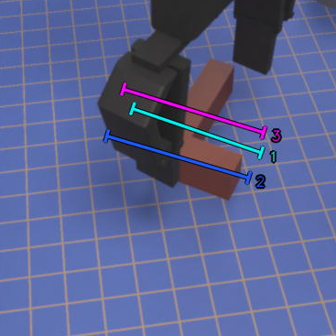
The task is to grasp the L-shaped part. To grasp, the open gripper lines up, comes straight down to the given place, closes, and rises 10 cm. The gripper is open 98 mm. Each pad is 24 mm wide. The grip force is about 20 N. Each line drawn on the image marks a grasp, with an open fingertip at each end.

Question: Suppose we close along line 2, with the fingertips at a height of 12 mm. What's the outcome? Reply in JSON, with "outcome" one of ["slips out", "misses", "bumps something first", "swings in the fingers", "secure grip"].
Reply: {"outcome": "secure grip"}
